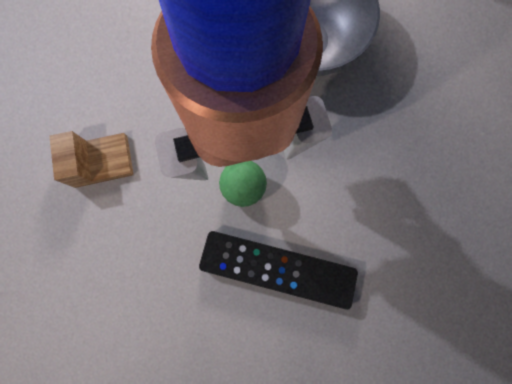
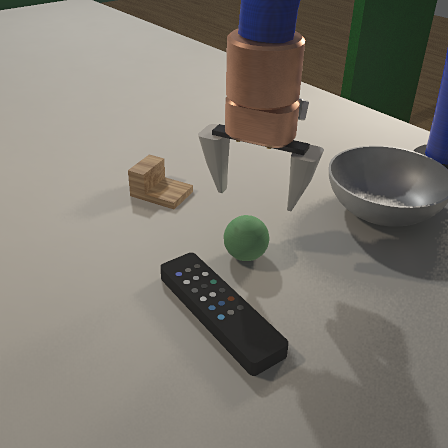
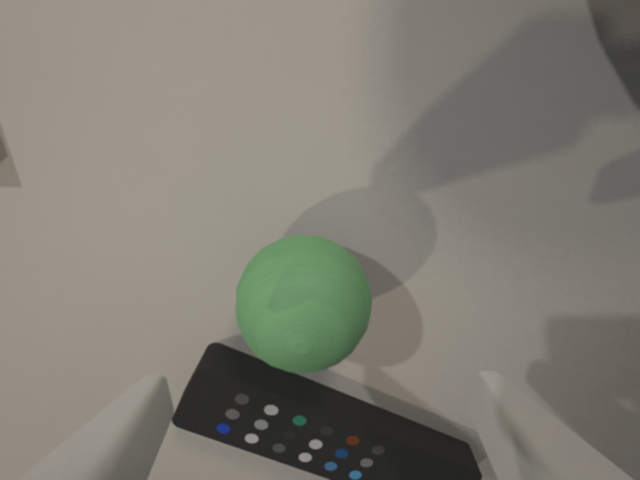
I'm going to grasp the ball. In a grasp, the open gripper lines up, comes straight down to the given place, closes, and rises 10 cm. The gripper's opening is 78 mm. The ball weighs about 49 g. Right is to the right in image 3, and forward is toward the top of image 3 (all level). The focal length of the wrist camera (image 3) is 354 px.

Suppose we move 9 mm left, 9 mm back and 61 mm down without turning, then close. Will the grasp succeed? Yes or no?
Yes

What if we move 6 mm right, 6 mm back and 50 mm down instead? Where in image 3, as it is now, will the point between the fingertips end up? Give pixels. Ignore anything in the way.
(336, 301)

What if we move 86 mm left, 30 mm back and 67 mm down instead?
(135, 325)

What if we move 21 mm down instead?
(320, 337)

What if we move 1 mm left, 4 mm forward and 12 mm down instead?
(316, 347)
